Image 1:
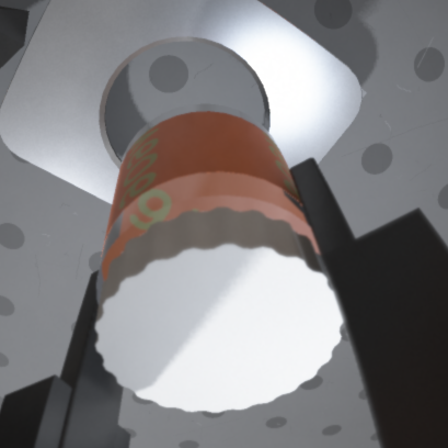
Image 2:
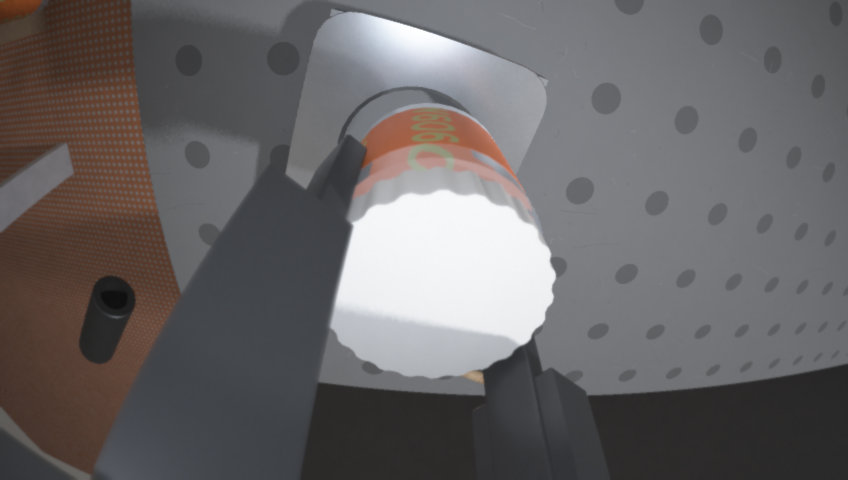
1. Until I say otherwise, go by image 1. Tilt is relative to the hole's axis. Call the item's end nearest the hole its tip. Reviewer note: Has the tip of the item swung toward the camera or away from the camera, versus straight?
The tip has swung 2° toward the camera.

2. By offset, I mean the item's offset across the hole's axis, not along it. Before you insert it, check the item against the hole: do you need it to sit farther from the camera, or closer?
Closer

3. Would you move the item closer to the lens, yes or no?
Yes

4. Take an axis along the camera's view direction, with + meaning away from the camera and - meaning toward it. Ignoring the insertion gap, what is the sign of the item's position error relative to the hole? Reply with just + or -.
+

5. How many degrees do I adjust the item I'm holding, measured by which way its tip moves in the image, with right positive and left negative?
2°

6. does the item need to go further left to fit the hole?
yes
